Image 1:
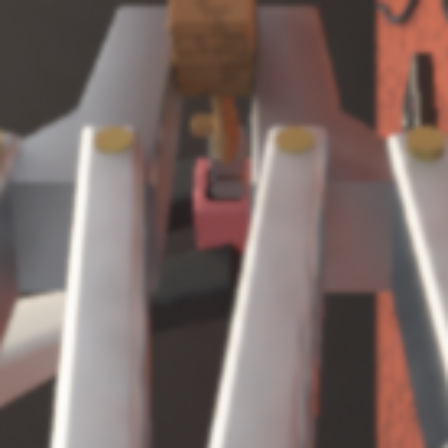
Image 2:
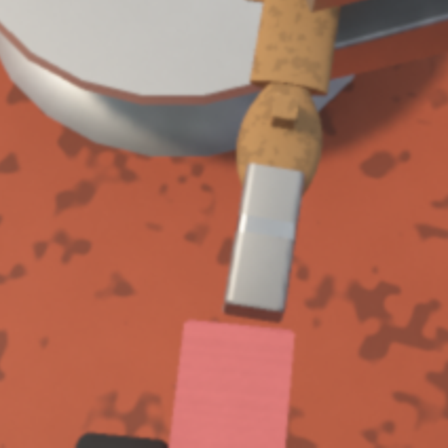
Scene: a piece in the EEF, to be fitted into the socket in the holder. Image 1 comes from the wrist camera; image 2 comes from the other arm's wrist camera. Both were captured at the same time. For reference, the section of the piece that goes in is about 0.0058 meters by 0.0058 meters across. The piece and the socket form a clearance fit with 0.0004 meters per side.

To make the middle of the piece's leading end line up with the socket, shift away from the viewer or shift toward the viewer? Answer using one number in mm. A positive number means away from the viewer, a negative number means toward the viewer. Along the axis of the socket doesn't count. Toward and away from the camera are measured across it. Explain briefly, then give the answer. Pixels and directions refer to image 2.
Image 2: tip at (253, 313), socket at (238, 335)
Image 1: tip at (231, 182), socket at (224, 183)
Let g be the gap along the axis, d the offset away from image 2's camera, and s the offset to the right in image 2
s ≈ 1.1 mm
In image 2 it looks 2.1 mm out along the axis: 0.98 g - 0.2 d = 2.1
In image 1 it looks 1.1 mm across the axis (right is positive): 0.99 d - 0.12 s = 1.1
Solving: g = 2.4 mm, d = 1.2 mm
Answer: -1.2
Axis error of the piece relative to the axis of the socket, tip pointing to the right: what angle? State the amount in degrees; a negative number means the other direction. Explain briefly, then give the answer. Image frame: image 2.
Tip at (253, 313)
30 mm back along its center line: (298, 24)
If it were straight, that would be at (281, 23)
The difference has a component of 16.8 px to the right
At about 9.58 px/mm, that's 16.8 / 9.58 = 1.8 mm
Its back end leans asin(1.8 / 30) = 3° that way, so its tip points to the left
Answer: -3
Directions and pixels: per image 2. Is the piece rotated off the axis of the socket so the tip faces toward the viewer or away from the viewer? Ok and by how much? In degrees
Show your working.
Tip at (253, 313)
30 mm back along its center line: (298, 24)
If it were straight, that would be at (281, 23)
The difference has a component of 1.4 px toward the viewer
At about 3.98 px/mm, that's 1.4 / 3.98 = 0.4 mm
Its back end leans asin(0.4 / 30) = 1° that way, so its tip points away from the viewer
Answer: 1° away
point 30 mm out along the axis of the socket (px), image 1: (217, 79)
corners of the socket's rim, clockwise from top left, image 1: (206, 166), (244, 166), (243, 201), (204, 201)
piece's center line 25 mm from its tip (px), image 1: (223, 104)
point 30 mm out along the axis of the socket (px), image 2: (269, 38)
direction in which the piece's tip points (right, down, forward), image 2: [-0.14, 0.88, -0.46]
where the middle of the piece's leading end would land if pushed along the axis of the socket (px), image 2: (250, 339)
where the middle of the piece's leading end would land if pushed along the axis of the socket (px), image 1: (231, 190)
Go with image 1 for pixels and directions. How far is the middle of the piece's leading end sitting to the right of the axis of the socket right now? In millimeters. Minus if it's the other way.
+1.1
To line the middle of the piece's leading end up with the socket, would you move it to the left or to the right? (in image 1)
left
